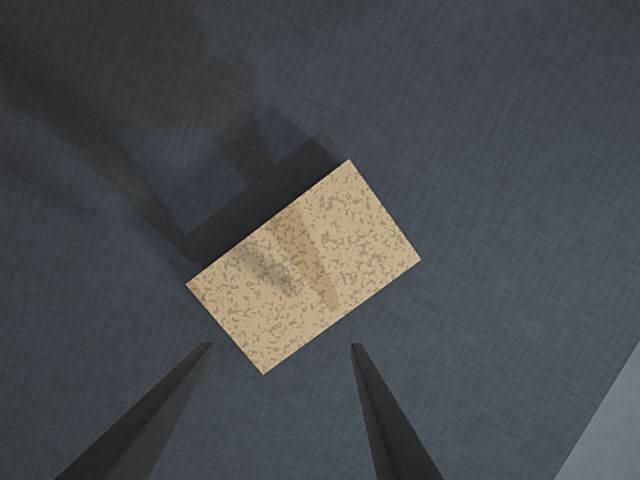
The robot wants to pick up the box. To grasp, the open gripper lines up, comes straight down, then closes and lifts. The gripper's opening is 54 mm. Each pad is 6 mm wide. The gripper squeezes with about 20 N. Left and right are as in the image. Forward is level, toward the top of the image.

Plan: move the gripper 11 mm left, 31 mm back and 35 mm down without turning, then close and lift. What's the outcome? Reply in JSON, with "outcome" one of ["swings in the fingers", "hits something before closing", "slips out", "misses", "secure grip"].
{"outcome": "misses"}

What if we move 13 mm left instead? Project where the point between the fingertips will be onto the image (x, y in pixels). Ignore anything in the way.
[250, 348]

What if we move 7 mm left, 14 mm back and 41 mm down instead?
[277, 336]
